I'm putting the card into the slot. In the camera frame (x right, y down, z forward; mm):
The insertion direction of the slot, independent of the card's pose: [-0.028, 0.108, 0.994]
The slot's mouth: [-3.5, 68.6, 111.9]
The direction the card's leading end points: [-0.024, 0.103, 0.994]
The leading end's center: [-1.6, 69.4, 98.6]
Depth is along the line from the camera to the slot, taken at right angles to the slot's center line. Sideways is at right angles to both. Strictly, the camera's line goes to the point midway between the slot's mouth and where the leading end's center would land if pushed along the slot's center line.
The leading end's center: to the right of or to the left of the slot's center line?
Right
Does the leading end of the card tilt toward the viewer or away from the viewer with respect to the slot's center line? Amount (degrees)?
0°
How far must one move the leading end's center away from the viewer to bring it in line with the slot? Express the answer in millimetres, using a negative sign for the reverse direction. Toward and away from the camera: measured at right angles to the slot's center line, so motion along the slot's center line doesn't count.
-2
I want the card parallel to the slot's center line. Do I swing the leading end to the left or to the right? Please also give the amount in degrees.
0°
